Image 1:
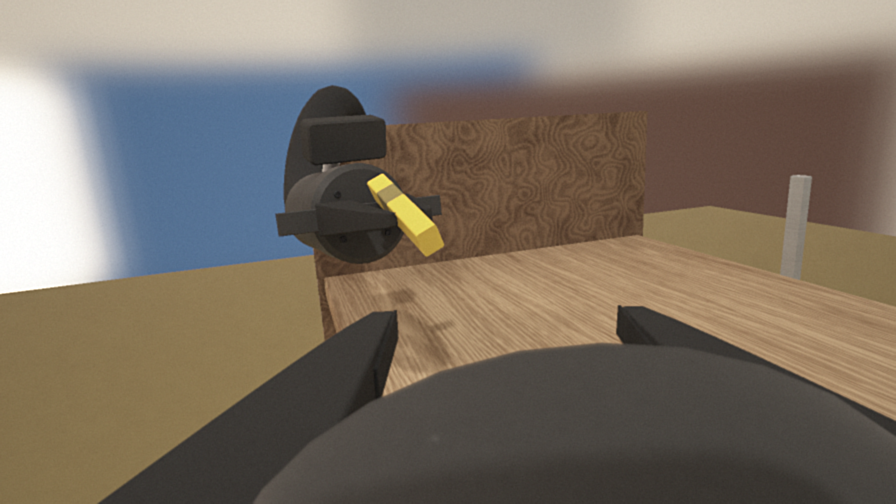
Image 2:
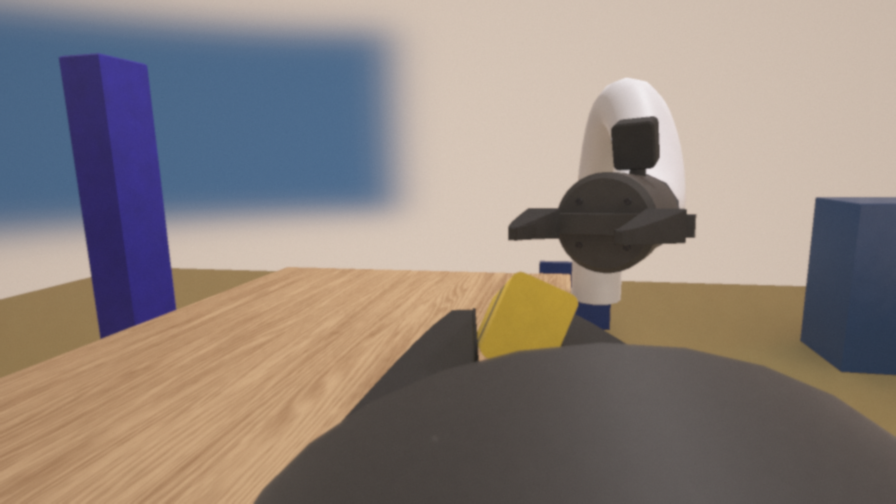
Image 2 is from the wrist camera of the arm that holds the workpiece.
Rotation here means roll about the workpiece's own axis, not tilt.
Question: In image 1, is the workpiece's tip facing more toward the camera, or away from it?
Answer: toward
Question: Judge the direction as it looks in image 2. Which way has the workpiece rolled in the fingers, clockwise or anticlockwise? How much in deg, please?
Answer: clockwise, 26°
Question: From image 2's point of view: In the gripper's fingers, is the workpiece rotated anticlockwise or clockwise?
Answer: clockwise
